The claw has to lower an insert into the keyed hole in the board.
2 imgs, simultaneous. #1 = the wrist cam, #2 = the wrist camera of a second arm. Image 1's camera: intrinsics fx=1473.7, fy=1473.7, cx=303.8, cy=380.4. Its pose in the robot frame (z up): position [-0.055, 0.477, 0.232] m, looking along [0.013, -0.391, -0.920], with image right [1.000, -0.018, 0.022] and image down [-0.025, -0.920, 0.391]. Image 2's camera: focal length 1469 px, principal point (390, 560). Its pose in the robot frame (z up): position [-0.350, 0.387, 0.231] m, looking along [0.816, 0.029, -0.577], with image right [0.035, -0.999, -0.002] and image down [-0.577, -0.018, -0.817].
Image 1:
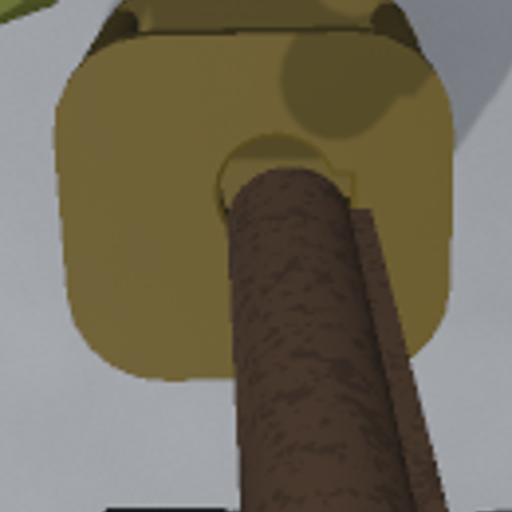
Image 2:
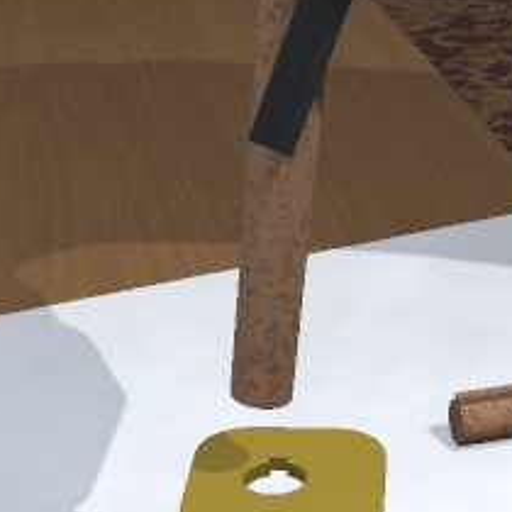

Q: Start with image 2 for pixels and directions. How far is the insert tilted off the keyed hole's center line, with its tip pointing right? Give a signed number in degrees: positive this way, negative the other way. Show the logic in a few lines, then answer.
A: Tip at (261, 394)
50 mm back along its center line: (280, 182)
If it were straight, that would be at (248, 184)
The difference has a component of 31.7 px right
At about 4.77 px/mm, that's 31.7 / 4.77 = 6.6 mm
Its back end leans asin(6.6 / 50) = 8° that way, so its tip points left
Answer: -8

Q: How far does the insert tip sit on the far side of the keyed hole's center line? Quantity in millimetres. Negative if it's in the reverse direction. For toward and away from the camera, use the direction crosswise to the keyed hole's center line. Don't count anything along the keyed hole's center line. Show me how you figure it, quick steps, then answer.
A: Image 2: tip at (261, 394), keyed hole at (274, 475)
Image 1: tip at (289, 224), keyed hole at (276, 193)
Let g be the gap along the axis, d the offset away from image 2's camera, and s the offset to the right in image 2
s ≈ -2.0 mm
In image 2 it looks 18.7 mm out along the axis: 0.85 g + 0.53 d = 18.7
In image 1 it looks 1.3 mm across the axis (right is positive): 0.99 d + 0.14 s = 1.3
Solving: g = 21.0 mm, d = 1.6 mm
Answer: 1.6

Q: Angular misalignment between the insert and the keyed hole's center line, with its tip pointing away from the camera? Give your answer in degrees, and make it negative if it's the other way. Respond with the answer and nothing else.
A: -1

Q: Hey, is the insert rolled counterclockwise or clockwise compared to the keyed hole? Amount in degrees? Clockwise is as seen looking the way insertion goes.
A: Clockwise, 1°
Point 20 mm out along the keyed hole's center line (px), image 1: (277, 240)
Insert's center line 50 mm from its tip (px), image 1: (321, 463)
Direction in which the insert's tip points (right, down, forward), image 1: [-0.06, -0.50, 0.86]
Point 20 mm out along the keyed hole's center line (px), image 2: (270, 401)
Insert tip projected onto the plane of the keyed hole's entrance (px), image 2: (265, 472)
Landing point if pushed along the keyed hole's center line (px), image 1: (287, 176)

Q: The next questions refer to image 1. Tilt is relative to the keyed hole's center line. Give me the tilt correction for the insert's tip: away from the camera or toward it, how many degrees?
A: Away from the camera, 7°

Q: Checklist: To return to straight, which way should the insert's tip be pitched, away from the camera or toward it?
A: The tip should be pitched 7° away from the camera.
